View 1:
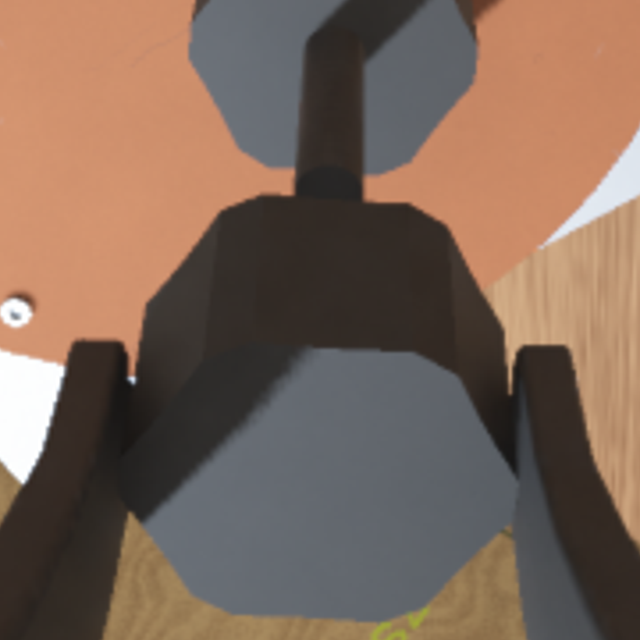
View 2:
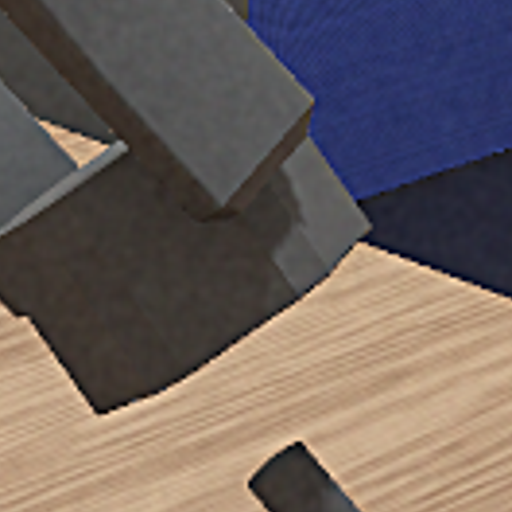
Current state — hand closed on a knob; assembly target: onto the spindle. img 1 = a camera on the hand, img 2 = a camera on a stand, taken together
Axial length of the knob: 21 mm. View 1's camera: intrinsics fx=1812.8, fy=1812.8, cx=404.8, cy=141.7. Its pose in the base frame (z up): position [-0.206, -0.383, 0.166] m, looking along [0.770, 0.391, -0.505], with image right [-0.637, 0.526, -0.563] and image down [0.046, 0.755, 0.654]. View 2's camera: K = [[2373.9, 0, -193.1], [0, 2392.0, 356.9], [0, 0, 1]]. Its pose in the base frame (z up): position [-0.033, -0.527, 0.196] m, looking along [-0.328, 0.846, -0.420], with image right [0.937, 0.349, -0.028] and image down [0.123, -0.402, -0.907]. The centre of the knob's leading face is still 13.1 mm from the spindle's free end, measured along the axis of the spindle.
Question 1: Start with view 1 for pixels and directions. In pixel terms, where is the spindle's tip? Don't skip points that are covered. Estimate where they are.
(328, 197)
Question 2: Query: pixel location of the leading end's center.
(324, 332)
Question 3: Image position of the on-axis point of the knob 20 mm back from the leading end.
(319, 483)
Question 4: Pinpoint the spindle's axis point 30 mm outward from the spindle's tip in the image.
(323, 370)
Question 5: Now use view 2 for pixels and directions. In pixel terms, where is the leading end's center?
(232, 321)
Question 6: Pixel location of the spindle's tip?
(274, 465)
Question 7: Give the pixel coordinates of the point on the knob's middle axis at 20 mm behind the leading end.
(117, 158)
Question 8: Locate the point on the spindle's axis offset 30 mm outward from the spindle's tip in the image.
(80, 238)
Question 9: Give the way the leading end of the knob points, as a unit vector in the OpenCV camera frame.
[0.58, 0.81, 0.04]
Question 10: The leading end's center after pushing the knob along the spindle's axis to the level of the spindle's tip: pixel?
(315, 419)
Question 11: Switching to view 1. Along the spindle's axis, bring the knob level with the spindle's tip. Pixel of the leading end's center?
(326, 260)
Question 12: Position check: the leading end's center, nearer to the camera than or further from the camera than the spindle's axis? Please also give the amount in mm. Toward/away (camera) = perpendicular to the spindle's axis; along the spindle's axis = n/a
Further, 7 mm
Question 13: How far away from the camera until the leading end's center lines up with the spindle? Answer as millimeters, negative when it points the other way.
-7
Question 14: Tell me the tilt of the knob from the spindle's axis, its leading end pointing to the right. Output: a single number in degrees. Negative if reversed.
0
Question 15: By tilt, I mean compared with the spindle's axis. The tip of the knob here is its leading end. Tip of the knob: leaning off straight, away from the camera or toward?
Toward
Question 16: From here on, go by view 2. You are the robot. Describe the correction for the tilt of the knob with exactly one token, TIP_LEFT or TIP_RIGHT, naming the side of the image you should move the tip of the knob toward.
TIP_RIGHT
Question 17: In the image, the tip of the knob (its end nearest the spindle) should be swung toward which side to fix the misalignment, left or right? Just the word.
right
